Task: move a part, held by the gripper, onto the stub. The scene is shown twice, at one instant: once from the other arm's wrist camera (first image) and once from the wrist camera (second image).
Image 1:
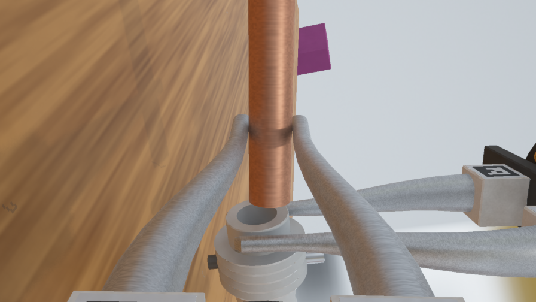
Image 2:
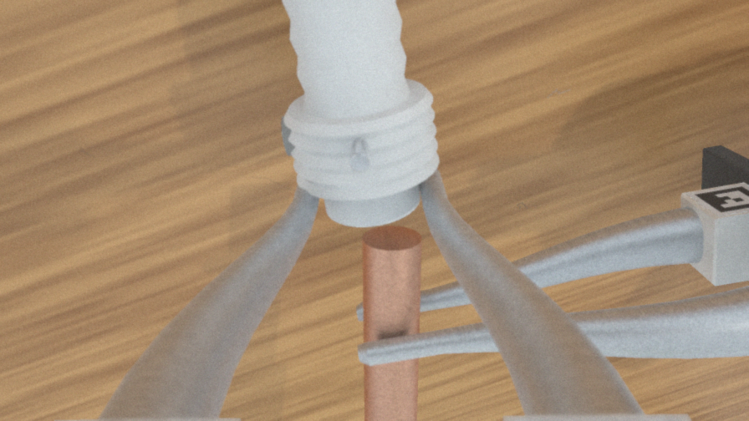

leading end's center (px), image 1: (256, 213)
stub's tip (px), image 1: (269, 199)
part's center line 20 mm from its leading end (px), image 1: (262, 264)
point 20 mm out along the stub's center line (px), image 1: (268, 257)
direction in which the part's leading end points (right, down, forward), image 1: [-0.09, -0.92, -0.39]
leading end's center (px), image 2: (373, 203)
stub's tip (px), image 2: (392, 237)
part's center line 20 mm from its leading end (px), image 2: (359, 117)
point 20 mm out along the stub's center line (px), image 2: (392, 148)
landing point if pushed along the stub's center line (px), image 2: (373, 230)
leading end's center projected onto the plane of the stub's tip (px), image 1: (256, 195)

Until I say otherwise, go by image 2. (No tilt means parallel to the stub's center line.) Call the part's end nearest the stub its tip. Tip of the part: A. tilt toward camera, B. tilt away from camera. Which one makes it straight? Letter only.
A

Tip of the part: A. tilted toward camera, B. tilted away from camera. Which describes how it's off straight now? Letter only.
B

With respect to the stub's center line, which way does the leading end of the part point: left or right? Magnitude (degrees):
right, 8°

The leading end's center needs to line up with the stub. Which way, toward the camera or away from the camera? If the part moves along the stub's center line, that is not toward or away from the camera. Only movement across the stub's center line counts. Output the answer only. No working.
toward
